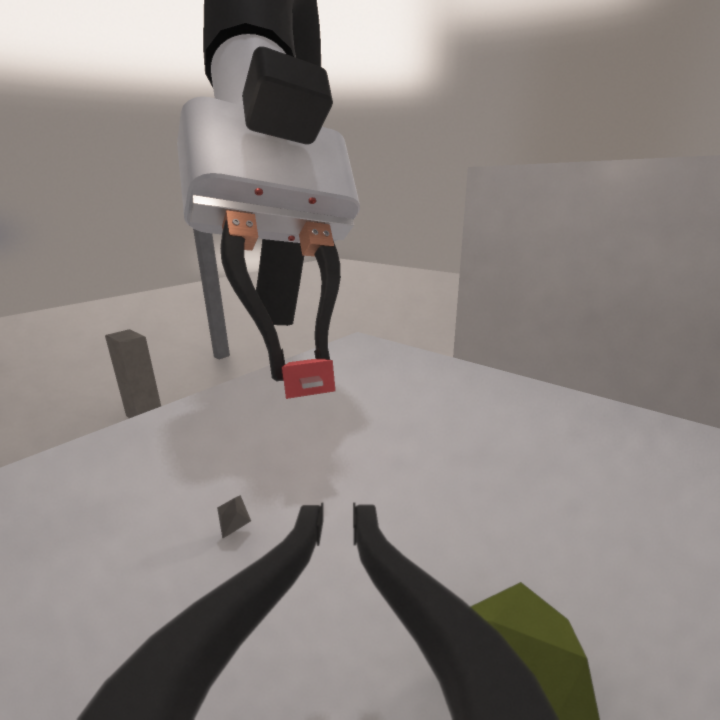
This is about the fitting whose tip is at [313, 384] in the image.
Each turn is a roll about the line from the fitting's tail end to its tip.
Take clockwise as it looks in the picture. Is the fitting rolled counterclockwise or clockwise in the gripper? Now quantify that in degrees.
8° counterclockwise

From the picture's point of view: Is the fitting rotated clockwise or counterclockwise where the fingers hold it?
Counterclockwise
